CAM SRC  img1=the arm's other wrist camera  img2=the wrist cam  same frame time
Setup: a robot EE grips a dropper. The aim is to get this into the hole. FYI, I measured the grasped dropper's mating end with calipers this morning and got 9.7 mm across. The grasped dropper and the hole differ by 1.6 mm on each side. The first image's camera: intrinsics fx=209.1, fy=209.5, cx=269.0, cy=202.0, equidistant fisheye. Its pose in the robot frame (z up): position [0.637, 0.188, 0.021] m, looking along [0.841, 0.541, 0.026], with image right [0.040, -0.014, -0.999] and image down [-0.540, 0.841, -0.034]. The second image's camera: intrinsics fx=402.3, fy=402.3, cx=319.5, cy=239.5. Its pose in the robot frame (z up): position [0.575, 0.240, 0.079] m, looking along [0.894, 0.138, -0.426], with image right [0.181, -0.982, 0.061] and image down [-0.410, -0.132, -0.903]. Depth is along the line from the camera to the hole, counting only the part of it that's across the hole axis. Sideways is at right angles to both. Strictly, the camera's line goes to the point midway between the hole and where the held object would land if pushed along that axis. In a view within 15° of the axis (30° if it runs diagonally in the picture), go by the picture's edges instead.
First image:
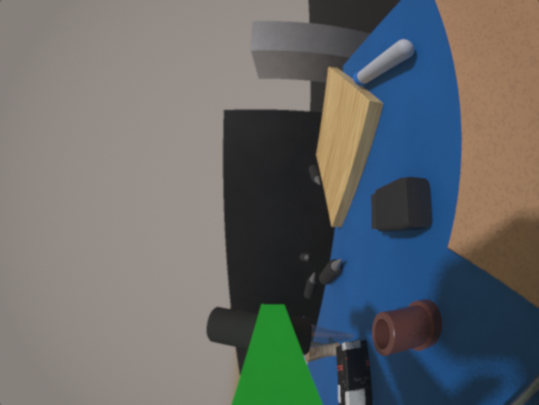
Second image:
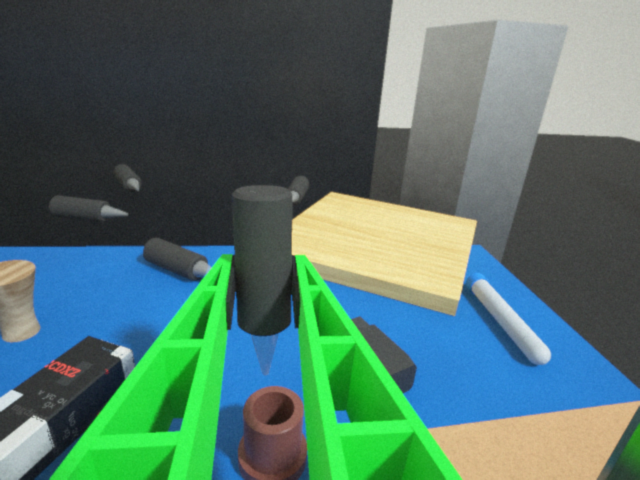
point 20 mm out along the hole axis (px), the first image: [334, 340]
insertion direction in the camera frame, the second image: [-0.06, 0.90, 0.43]
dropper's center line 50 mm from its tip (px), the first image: [228, 326]
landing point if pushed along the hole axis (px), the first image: [377, 332]
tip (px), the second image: [265, 373]

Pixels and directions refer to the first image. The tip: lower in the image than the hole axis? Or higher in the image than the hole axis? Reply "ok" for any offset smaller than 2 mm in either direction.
ok

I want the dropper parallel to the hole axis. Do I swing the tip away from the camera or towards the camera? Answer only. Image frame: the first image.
away

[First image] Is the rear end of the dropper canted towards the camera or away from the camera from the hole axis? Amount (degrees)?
away, 4.7°
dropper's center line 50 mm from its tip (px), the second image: [262, 215]

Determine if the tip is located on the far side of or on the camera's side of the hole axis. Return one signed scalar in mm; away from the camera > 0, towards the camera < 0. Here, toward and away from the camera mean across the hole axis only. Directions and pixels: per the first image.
+3.9

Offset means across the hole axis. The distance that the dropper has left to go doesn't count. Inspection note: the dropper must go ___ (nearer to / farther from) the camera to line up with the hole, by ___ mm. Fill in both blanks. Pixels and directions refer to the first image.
Nearer to, 3.9 mm

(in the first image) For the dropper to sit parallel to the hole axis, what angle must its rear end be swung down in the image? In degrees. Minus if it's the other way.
+4.6
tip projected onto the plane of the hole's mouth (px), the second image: [265, 400]
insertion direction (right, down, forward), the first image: [1.00, 0.03, -0.03]
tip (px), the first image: [352, 336]
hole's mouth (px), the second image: [273, 407]
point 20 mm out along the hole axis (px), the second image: [274, 357]
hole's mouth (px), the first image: [381, 334]

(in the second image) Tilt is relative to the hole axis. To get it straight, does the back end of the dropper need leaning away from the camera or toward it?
Toward the camera

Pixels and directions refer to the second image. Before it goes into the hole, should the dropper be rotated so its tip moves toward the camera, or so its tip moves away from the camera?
It should be rotated so its tip moves away from the camera.
